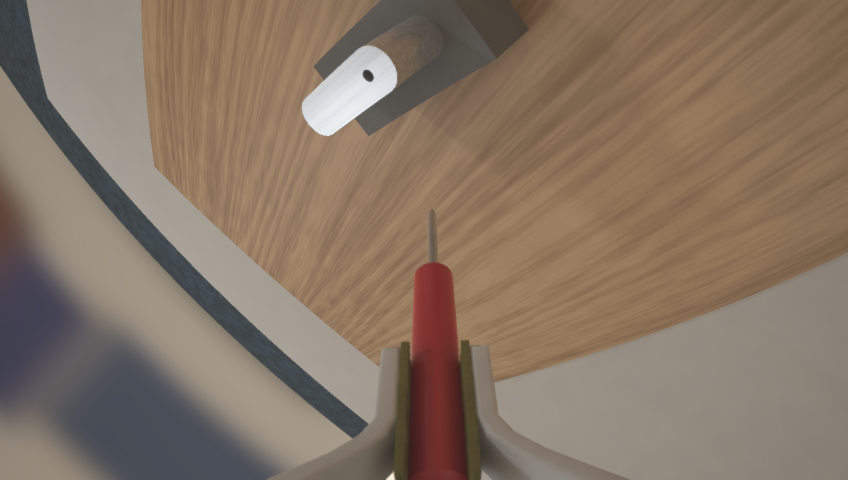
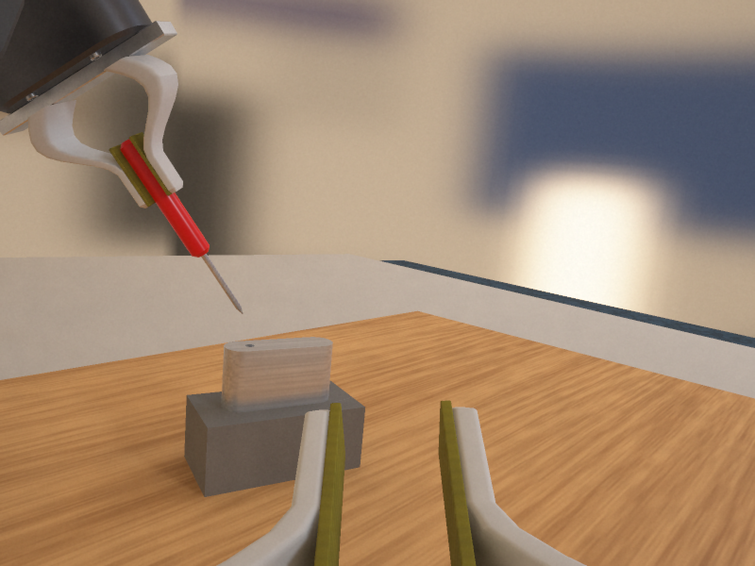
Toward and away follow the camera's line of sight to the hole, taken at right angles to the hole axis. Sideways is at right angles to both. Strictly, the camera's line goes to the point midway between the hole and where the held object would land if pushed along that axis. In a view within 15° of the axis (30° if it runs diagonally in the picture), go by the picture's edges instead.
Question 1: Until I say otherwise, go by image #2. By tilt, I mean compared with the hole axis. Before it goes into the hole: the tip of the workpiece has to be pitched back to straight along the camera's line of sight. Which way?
Toward the lens
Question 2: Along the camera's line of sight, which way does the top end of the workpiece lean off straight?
Toward the camera
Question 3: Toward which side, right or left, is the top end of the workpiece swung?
left
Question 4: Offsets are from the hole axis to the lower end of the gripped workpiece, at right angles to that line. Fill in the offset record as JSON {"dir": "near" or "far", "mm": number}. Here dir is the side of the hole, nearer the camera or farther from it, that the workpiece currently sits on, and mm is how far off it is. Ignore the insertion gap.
{"dir": "far", "mm": 46}
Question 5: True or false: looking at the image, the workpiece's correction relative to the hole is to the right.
True
